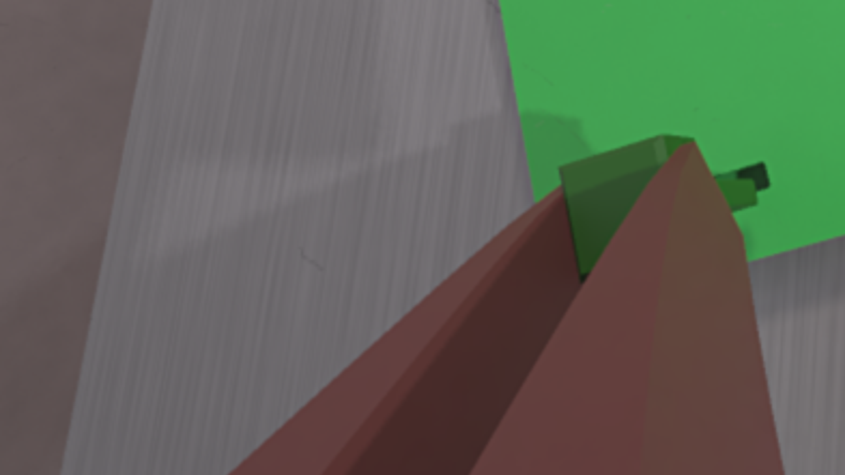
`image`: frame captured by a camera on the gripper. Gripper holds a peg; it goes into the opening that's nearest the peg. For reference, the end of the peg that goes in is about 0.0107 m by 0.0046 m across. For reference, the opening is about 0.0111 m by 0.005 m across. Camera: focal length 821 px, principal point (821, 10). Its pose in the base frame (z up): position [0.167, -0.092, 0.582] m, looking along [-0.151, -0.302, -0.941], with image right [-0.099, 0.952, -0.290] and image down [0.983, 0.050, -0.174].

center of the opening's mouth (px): (740, 182)
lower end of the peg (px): (727, 199)
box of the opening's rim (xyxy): [710, 160, 771, 204]
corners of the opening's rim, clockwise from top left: (710, 177), (764, 160), (771, 187), (716, 204)
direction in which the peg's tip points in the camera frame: [0.23, 0.19, 0.95]
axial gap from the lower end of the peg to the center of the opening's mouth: 7.5 mm
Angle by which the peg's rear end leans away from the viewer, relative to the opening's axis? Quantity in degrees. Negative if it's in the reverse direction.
-4
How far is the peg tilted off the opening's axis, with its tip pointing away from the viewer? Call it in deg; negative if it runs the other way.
4
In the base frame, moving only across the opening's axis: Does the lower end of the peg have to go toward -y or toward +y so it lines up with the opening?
-y
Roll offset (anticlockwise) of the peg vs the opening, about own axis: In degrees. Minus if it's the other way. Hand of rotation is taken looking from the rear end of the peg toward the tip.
0
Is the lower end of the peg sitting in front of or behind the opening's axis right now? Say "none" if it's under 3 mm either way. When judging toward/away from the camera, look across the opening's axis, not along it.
none
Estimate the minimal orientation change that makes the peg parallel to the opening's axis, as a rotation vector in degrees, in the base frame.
[4, 1, 0]
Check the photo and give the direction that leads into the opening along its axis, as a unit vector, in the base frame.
[0.00, 0.00, -1.00]
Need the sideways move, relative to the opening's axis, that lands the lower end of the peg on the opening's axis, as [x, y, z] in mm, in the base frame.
[-2.7, -1.0, 0.0]
